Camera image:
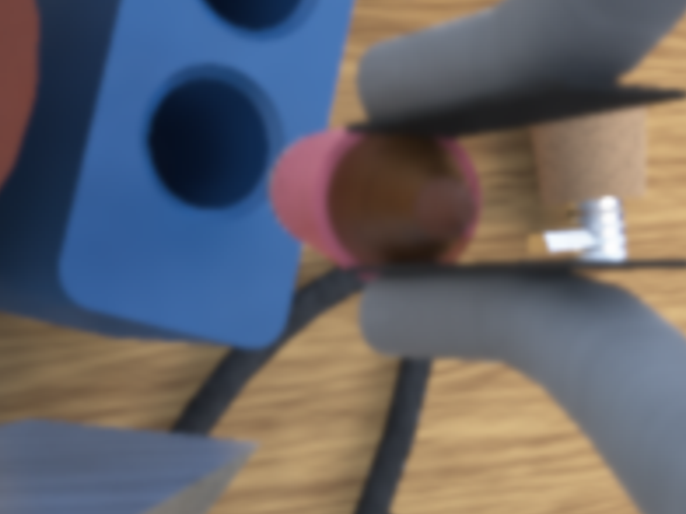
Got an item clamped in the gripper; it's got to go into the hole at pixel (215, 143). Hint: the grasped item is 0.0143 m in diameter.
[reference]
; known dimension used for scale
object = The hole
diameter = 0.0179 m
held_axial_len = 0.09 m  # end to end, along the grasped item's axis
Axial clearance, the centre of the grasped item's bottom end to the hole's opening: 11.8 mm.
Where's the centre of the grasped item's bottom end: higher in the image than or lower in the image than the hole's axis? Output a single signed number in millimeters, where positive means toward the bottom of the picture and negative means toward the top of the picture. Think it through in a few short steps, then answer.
Leading end at (322, 189), hole at (215, 143)
Gap along the axis ≈ 11.8 mm
Pushed straight in, it lands at (279, 195)
Its miss has a component of 63.2 px toward the bottom of the picture
Scale that way ≈ 7.42 px/mm
Offset = 63.2 / 7.42 = 8.5 mm
=> 8.5
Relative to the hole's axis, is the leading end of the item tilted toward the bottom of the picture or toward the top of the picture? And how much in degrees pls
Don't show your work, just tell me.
1° up
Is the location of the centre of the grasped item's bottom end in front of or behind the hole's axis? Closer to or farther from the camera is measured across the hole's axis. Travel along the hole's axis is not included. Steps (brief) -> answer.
Leading end at (322, 189), hole at (215, 143)
Gap along the axis ≈ 11.8 mm
Pushed straight in, it lands at (279, 195)
Its miss has a component of 53.5 px away from the viewer
Scale that way ≈ 6.6 px/mm
Offset = 53.5 / 6.6 = 8.1 mm
=> behind
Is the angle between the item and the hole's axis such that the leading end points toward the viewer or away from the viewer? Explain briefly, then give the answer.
Leading end at (322, 189)
50 mm back along its center line: (377, 198)
If it were straight, that would be at (574, 154)
The difference has a component of 173.6 px toward the viewer
At about 8.45 px/mm, that's 173.6 / 8.45 = 20.5 mm
Its tail end leans asin(20.5 / 50) = 24° that way, so its leading end points away from the viewer
=> away
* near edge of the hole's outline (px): (153, 153)
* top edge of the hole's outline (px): (202, 76)
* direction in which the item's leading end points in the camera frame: [-0.14, -0.09, 0.99]
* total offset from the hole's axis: 11.8 mm
